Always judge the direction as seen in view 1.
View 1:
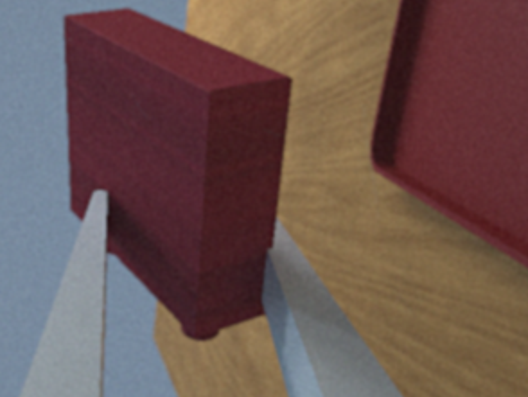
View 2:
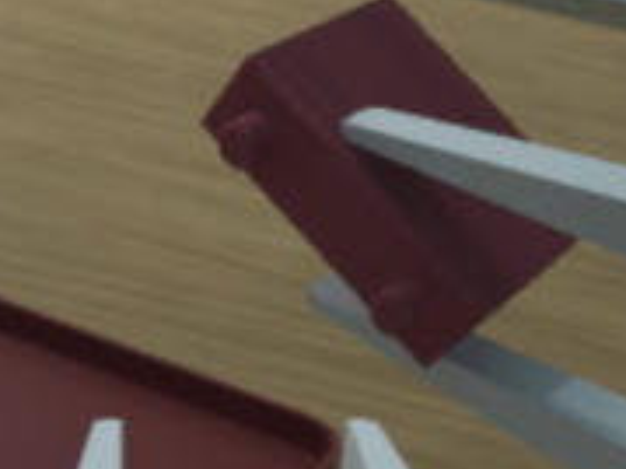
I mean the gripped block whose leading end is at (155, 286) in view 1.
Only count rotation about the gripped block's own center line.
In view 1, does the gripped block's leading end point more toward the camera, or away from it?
away
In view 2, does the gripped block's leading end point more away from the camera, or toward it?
toward
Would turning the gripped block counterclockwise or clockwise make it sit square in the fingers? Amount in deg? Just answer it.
27.0 deg clockwise
